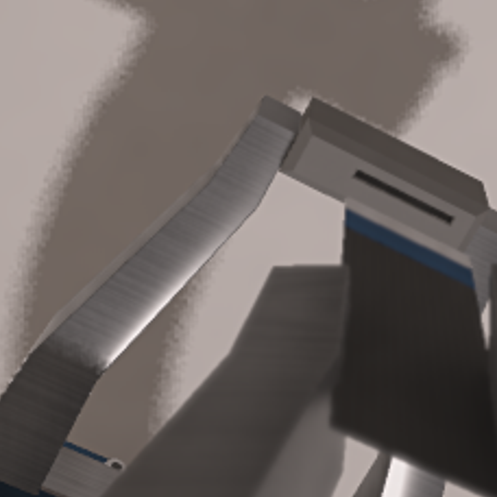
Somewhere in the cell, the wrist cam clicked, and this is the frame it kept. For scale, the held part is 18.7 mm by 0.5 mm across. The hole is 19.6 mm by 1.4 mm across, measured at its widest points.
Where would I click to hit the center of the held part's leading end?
x=407, y=228
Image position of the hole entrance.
x=404, y=197
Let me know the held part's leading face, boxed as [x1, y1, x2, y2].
[347, 197, 467, 258]
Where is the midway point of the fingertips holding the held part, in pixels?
x=420, y=321
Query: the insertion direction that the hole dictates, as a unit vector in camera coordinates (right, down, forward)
[-0.05, -0.23, 0.97]
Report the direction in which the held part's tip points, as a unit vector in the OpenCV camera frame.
[-0.05, -0.23, 0.97]
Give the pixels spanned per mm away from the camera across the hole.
5.3
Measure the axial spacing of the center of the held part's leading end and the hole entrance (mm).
44 mm
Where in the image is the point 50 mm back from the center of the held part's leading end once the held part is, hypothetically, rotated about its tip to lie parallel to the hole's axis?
x=425, y=444
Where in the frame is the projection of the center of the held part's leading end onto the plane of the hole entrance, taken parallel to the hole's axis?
x=400, y=130
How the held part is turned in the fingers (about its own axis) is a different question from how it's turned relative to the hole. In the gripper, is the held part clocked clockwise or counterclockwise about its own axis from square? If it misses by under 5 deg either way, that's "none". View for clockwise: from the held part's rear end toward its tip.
Clockwise
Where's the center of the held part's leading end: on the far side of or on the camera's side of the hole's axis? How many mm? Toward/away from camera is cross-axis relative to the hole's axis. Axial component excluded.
Camera's side, 12 mm
